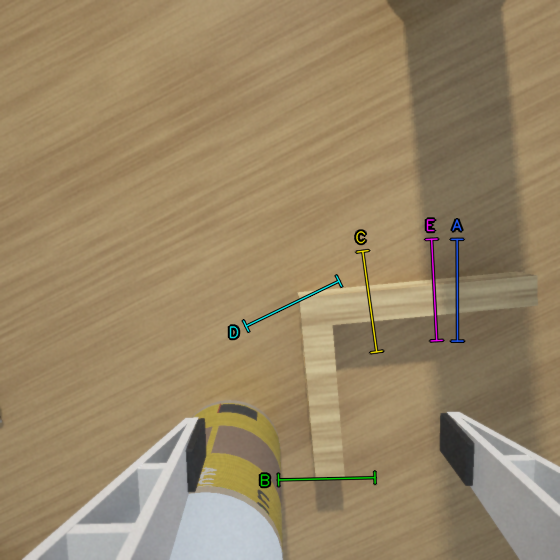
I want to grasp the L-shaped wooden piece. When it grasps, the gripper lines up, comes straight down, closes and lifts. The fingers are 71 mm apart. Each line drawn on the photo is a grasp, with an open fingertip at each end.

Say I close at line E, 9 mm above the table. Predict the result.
It's held firmly, and lifts cleanly.
